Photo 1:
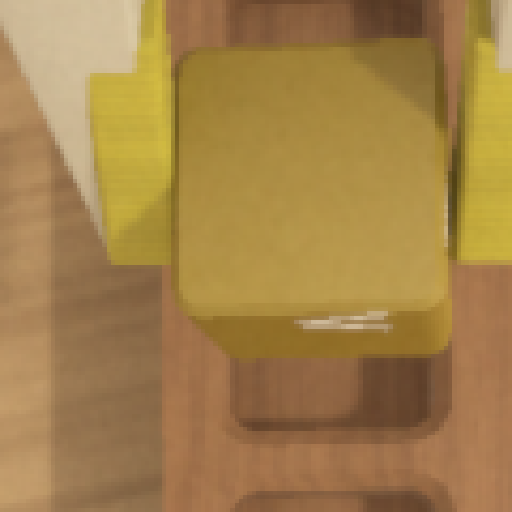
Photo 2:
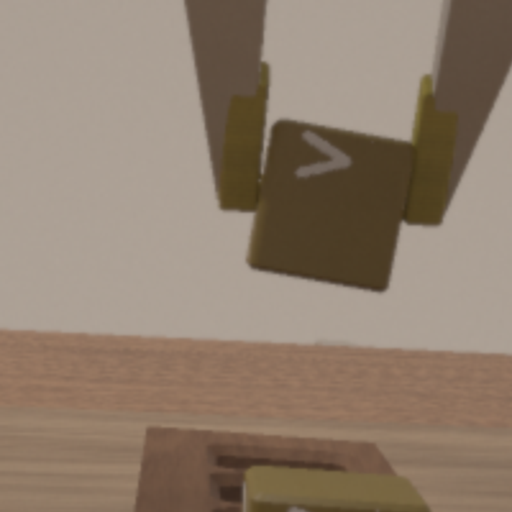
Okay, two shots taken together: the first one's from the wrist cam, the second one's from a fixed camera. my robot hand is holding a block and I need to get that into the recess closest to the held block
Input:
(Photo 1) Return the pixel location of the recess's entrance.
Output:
(330, 324)

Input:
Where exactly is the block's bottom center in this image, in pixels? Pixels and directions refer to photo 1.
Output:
(333, 243)

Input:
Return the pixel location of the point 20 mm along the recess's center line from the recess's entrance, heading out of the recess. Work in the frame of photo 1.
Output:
(331, 284)

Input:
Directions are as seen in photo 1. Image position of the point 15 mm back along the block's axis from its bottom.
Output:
(317, 202)

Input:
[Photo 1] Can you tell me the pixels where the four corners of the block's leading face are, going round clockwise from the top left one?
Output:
(226, 141), (441, 133), (442, 348), (226, 352)

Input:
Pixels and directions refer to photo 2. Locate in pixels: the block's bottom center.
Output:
(313, 279)

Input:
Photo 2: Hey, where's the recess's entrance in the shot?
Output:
(295, 491)

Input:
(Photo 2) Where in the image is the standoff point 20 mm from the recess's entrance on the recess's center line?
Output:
(305, 371)

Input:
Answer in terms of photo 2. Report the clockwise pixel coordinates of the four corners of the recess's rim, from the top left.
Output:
(219, 473), (361, 483), (377, 511), (222, 499)

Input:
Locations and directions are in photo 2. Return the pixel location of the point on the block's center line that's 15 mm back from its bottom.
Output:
(331, 187)

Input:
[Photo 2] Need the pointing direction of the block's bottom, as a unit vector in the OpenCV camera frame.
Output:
[-0.18, 0.97, 0.13]

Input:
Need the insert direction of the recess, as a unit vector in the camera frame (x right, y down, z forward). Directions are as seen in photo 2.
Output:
[-0.08, 0.98, 0.16]

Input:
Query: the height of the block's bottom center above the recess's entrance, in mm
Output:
35 mm

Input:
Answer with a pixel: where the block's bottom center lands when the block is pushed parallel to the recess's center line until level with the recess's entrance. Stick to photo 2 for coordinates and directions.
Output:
(295, 491)

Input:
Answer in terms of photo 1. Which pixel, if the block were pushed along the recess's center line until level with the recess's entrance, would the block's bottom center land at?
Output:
(330, 321)

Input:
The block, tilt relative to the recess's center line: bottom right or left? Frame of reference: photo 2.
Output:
Left

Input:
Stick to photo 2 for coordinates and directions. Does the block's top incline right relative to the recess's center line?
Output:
Yes

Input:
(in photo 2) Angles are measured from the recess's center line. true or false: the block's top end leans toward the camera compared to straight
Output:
false

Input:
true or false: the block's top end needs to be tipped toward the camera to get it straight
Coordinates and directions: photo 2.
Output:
true

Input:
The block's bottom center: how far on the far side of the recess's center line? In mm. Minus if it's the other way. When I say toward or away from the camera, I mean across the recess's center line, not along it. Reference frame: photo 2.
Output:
0

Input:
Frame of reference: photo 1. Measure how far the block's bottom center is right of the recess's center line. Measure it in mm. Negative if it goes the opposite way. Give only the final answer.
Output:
0
